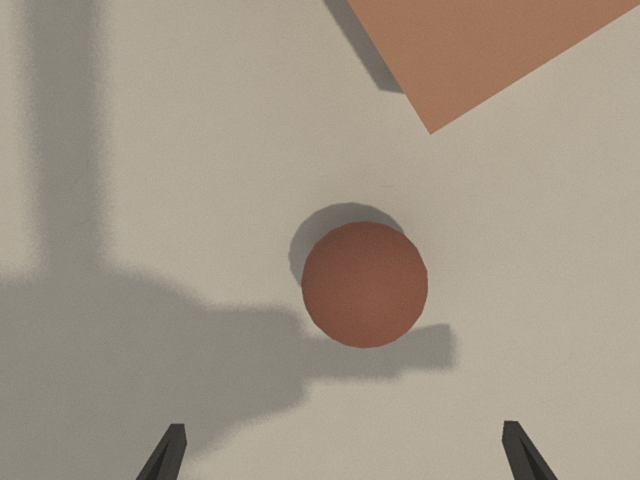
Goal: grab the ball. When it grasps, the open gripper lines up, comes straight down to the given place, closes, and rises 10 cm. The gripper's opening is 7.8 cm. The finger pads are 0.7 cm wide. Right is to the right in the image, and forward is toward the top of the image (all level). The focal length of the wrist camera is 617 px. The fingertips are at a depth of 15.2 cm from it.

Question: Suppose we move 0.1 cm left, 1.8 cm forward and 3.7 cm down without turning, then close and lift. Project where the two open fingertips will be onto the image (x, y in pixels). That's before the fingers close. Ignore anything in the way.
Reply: (203, 295) and (474, 291)

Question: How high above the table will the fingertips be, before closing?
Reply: 1.0 cm

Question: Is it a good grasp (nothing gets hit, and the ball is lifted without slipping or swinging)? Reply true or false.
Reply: true

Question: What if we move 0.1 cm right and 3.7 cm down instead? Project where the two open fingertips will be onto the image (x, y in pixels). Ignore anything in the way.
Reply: (217, 347) and (477, 343)

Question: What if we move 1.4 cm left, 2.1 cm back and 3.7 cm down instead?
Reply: (173, 399) and (420, 397)
